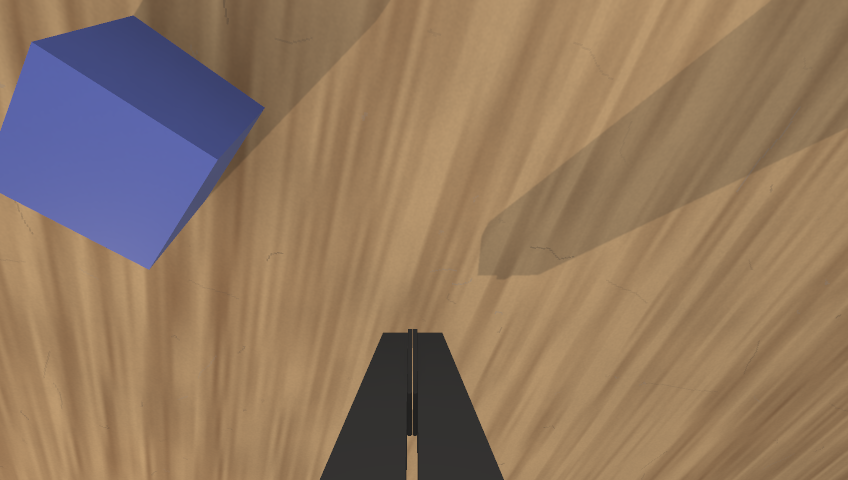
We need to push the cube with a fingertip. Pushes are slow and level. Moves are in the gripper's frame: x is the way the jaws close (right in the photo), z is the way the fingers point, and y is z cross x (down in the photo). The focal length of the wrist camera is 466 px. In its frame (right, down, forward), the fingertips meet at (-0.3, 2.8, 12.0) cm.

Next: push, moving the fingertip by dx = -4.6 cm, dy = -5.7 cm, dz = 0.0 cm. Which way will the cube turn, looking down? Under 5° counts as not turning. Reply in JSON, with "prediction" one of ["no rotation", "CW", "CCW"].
{"prediction": "CCW"}

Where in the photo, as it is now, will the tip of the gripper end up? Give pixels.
(171, 134)
